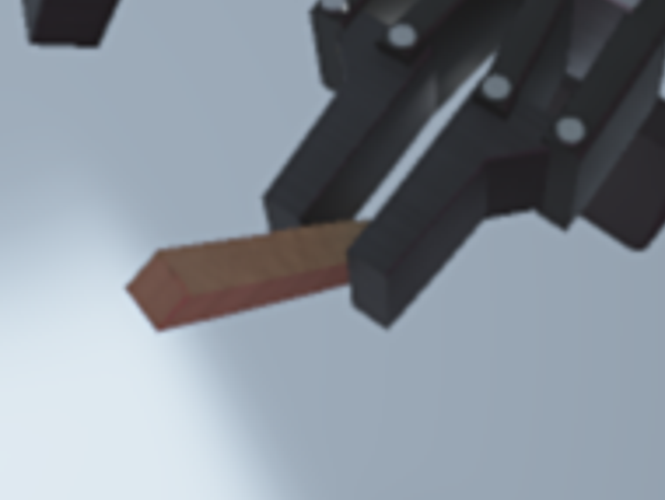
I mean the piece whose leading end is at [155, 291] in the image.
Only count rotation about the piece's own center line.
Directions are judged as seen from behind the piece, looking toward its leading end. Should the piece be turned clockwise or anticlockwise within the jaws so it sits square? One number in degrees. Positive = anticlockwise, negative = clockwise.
-19
